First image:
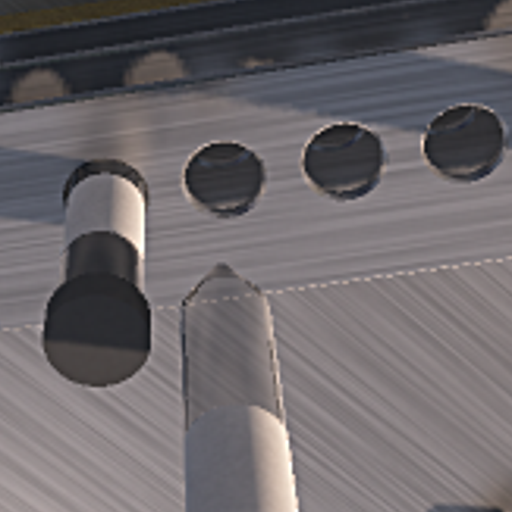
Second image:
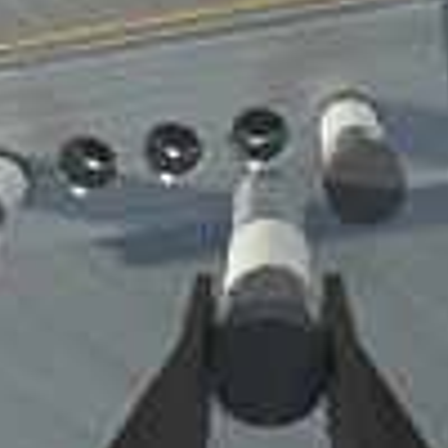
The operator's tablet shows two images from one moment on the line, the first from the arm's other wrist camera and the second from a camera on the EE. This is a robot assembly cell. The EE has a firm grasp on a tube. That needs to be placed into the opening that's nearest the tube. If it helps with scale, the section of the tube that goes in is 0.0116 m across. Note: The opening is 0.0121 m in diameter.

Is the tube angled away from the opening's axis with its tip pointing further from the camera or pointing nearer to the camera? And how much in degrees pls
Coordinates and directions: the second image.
2° further
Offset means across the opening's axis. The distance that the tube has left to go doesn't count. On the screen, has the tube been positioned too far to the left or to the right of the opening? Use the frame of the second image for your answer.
It has been positioned too far to the right.
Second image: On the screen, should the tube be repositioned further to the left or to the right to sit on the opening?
It should be repositioned further to the left.
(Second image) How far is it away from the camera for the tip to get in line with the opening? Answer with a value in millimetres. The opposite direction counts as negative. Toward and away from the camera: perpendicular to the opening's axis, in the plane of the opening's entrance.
-0.3
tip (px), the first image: [221, 272]
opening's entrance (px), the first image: [224, 179]
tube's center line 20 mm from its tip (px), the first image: [228, 358]
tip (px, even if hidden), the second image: [268, 184]
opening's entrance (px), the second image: [260, 137]
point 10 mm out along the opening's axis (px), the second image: [260, 151]
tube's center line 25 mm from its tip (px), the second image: [268, 230]
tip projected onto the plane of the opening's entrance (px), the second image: [268, 138]
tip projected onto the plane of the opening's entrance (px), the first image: [213, 177]
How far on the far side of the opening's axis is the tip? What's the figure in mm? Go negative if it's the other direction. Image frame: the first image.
-0.5
